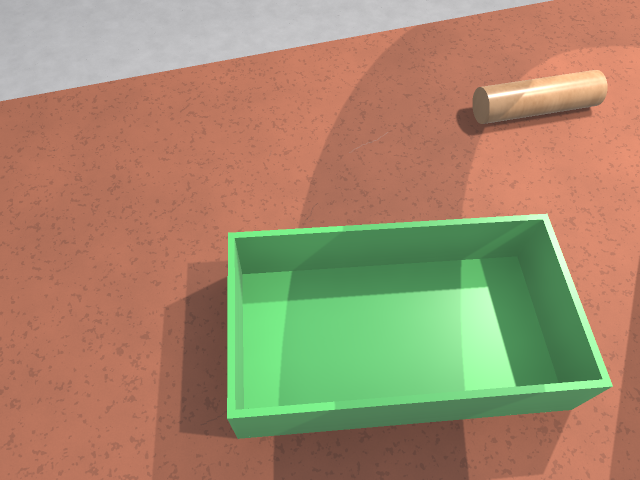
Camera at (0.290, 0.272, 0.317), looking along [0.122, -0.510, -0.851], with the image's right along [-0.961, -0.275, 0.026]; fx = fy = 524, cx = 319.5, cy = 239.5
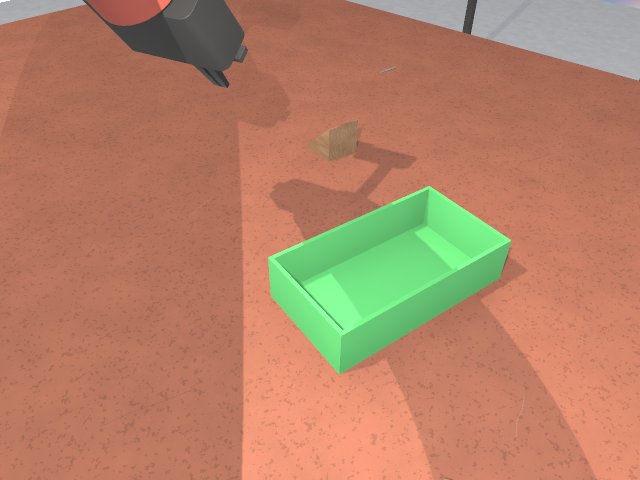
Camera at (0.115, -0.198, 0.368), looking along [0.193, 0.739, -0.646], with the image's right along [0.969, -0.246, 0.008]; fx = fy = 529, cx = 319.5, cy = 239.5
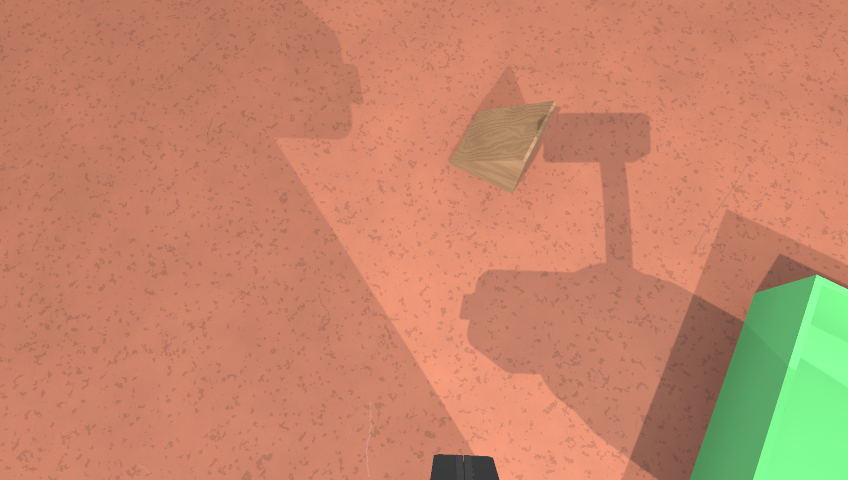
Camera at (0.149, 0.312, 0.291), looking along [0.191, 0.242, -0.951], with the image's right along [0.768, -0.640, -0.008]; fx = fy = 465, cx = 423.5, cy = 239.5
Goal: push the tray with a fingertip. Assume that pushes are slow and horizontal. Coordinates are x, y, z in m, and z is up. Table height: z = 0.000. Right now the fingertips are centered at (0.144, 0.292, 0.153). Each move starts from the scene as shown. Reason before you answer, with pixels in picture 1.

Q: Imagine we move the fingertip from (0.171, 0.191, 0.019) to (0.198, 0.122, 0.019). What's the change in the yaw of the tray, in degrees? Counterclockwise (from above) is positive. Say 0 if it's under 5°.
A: Center of mass: (397, 326)
Path: (560, 463) to (520, 333)
Looking along the push, its line passes 0.074 m right of the center of mass.
Pushing on the right turns it counterclockwise.
Answer: 24

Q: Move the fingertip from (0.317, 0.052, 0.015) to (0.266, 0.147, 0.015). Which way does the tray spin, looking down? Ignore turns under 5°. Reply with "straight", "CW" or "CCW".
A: Center of mass: (397, 326)
Path: (357, 201) to (401, 342)
The line of the push goes through the center of mass.
That leaves almost no lever to turn it.
Answer: straight
